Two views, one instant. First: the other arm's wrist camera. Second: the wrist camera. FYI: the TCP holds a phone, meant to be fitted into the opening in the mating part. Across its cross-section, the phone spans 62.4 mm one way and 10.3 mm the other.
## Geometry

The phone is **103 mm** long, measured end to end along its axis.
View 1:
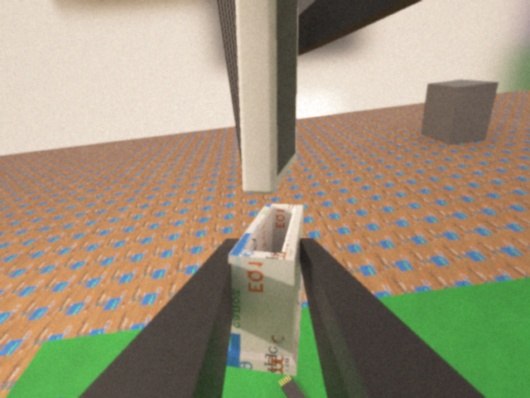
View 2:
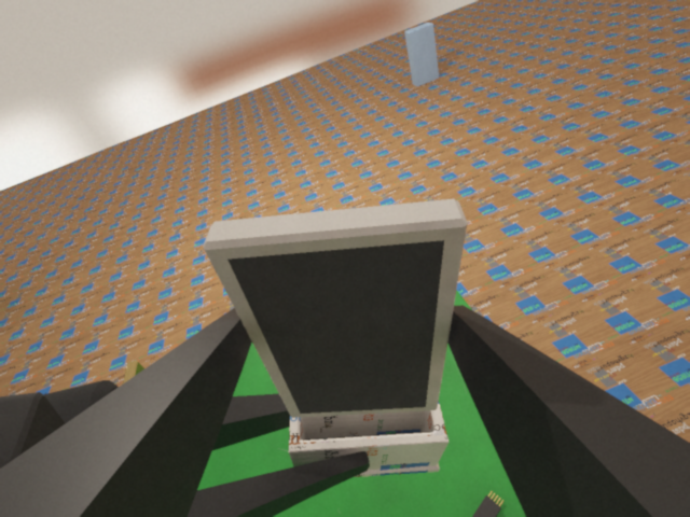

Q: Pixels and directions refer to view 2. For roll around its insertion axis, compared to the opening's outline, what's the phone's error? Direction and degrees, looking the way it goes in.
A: Clockwise 3°

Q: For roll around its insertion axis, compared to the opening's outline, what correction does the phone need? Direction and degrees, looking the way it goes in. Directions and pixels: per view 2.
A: Counterclockwise 3°

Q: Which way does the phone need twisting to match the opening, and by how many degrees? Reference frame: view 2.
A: Counterclockwise, 3°

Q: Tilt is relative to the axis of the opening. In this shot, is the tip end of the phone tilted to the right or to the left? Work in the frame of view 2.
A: It's tilted to the right.

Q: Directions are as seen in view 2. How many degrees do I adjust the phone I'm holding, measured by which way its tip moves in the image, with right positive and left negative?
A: -5°

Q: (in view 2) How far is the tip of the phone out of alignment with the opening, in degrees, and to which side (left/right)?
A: 5 degrees, right

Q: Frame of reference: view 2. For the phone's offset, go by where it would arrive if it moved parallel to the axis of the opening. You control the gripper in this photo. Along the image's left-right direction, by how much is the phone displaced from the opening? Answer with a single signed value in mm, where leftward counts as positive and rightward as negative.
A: +3 mm
